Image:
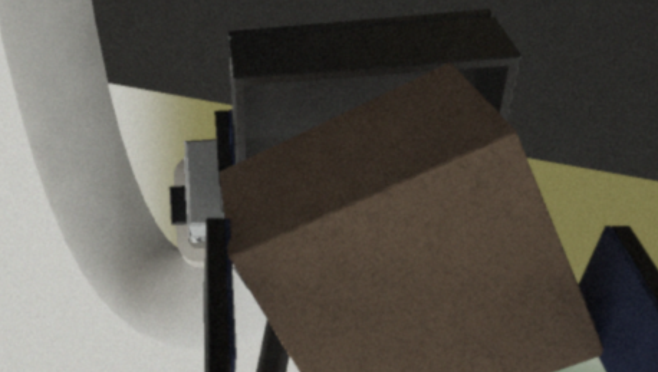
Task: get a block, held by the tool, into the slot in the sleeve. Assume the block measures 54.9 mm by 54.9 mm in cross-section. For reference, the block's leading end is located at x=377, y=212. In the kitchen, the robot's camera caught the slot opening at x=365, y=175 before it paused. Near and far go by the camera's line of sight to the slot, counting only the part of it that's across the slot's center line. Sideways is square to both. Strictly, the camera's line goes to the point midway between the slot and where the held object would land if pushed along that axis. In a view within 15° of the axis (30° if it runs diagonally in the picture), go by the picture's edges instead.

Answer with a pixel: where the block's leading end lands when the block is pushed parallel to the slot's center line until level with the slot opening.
x=363, y=167
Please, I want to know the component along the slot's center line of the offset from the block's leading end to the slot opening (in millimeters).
17.4 mm
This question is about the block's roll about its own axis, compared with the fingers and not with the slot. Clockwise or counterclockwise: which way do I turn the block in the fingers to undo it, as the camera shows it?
clockwise
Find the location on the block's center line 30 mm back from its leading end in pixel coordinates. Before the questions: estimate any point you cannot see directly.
x=411, y=287
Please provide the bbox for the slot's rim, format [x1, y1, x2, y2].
[243, 65, 509, 264]
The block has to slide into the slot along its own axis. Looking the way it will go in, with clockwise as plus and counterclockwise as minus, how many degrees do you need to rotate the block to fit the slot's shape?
+24°
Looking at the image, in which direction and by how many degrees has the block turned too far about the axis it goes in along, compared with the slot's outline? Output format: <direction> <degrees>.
counterclockwise 24
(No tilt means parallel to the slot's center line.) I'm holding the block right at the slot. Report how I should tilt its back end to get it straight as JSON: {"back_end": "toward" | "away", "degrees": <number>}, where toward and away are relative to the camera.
{"back_end": "away", "degrees": 11}
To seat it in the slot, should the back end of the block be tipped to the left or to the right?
left
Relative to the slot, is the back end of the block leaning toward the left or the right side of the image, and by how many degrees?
Toward the right side, 4 degrees
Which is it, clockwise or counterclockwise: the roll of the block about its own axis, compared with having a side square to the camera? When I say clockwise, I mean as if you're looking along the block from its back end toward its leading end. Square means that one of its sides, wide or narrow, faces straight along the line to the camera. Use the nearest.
Counterclockwise
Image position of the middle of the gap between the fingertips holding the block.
x=403, y=260
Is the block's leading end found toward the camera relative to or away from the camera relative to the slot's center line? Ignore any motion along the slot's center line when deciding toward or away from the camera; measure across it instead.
Toward
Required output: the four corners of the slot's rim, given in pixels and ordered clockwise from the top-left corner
x=243, y=85, x=509, y=65, x=471, y=254, x=250, y=264
